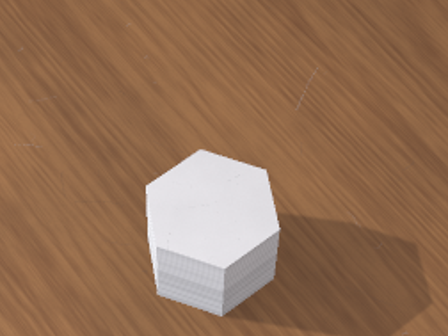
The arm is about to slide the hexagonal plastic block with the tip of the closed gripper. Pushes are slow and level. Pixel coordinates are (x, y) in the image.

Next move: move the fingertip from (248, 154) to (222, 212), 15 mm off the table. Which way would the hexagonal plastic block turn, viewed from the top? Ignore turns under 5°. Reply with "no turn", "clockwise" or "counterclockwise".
no turn
